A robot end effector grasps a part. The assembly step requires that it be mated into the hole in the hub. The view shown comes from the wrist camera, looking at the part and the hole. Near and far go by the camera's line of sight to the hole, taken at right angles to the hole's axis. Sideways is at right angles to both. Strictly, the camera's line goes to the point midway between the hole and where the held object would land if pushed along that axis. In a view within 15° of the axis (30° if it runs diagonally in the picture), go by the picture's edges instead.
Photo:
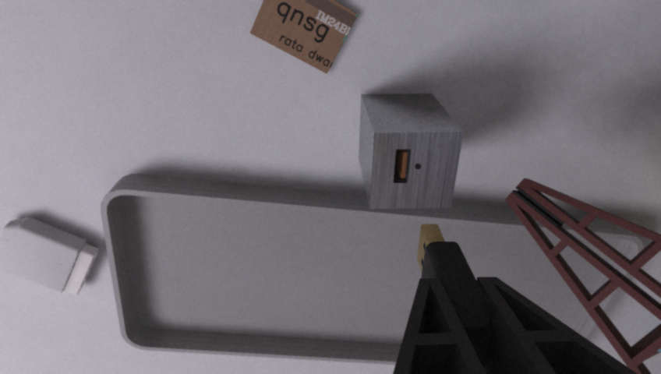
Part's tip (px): [426, 241]
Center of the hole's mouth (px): [401, 166]
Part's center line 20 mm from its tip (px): [446, 291]
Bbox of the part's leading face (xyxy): [416, 223, 437, 258]
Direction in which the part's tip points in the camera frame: [-0.03, -0.50, 0.87]
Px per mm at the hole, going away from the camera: 2.7
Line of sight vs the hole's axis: 28.9°
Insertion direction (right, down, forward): [-0.03, -0.50, 0.87]
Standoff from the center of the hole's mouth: 29.4 mm
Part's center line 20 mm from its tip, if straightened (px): [446, 291]
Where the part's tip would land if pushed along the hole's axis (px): [406, 189]
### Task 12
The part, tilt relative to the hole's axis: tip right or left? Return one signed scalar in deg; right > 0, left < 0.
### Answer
0.0
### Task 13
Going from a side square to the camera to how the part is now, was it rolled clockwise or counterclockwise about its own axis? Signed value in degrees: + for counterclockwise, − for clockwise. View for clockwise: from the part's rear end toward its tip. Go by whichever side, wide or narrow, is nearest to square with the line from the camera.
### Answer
-23.4
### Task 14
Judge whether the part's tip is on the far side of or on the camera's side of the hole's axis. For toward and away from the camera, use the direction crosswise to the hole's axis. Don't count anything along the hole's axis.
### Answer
Far side
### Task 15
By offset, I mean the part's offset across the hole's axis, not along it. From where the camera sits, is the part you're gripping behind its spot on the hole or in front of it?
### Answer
Behind
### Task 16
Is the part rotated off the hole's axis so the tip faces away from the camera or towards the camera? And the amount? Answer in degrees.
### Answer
Away, 0.1°
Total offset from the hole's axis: 9.0 mm
